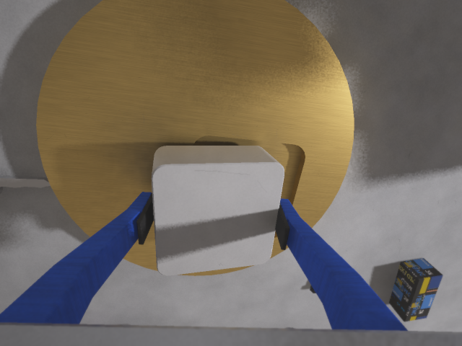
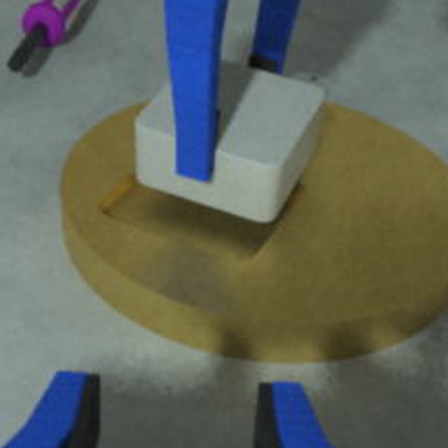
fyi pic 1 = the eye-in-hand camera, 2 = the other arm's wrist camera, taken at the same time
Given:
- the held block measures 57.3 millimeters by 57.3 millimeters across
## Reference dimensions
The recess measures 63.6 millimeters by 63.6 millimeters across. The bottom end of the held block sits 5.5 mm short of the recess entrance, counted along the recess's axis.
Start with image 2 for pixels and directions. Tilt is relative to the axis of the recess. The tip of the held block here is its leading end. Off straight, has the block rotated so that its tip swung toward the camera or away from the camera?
Away from the camera
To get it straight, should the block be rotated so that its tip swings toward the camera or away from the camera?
Toward the camera
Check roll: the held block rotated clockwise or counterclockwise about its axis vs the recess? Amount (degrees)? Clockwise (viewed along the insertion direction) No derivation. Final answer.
Counterclockwise, 4.2 degrees
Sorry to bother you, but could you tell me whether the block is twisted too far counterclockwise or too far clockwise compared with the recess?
Counterclockwise
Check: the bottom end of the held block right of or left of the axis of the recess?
Right
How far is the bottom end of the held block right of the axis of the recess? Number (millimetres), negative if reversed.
8
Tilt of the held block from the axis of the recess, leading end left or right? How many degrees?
Right, 1.1 degrees
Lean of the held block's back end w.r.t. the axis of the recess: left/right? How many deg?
Left, 1.1 degrees
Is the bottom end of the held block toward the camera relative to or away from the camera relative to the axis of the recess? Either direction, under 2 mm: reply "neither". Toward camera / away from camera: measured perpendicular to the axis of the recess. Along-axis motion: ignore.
Away
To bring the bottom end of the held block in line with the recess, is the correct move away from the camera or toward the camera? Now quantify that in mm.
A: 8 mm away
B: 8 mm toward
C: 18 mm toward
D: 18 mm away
C
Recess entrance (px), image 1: [243, 192]
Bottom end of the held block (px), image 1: [210, 195]
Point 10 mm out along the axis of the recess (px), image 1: [246, 201]
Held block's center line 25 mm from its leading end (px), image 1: [219, 221]
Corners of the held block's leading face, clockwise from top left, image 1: [153, 145], [266, 145], [254, 234], [158, 243]
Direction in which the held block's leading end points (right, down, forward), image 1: [-0.23, -0.39, 0.89]
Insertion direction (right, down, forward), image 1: [-0.12, -0.41, 0.90]
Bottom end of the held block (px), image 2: [228, 161]
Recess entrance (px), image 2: [205, 196]
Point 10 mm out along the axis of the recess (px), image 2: [207, 174]
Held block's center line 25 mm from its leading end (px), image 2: [233, 107]
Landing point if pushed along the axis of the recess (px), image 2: [227, 173]
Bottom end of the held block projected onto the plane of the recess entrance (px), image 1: [210, 190]
